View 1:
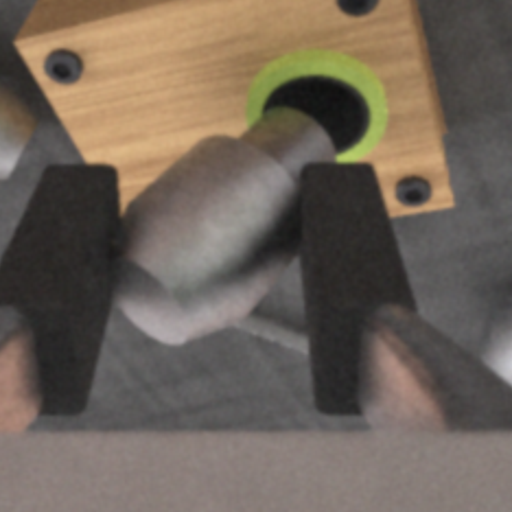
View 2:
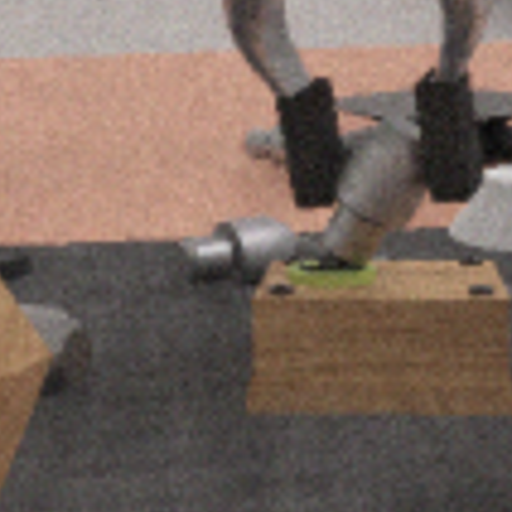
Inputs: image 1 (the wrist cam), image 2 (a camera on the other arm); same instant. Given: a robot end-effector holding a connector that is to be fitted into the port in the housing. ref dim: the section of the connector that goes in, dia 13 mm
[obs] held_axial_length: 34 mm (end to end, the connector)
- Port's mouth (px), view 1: (315, 118)
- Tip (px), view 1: (303, 139)
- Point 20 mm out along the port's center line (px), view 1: (314, 223)
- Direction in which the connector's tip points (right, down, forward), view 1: [0.59, -0.49, 0.65]
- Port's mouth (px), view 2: (331, 267)
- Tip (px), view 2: (340, 255)
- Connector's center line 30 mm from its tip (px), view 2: (404, 145)
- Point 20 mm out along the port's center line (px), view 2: (330, 180)
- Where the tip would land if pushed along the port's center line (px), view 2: (341, 266)
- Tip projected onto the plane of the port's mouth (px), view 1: (304, 128)
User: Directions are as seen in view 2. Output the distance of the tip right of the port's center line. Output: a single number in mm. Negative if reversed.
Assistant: 2.2
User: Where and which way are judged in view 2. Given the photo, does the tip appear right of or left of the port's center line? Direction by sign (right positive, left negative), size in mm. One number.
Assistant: 2.2
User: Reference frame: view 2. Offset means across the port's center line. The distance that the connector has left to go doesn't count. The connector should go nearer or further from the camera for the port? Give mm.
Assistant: Nearer, 1.3 mm.
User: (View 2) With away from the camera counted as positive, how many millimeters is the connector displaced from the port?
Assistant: 1.3 mm
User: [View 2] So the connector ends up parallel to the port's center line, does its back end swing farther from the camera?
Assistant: Yes
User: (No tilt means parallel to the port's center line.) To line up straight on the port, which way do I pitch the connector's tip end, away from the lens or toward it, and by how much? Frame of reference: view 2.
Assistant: Toward the lens, 12°
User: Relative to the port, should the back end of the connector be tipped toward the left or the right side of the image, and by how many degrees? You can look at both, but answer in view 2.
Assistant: Toward the left side, 28 degrees
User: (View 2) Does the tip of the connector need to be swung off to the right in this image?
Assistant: Yes.
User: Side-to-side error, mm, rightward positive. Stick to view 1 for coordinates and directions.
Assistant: -1.6 mm
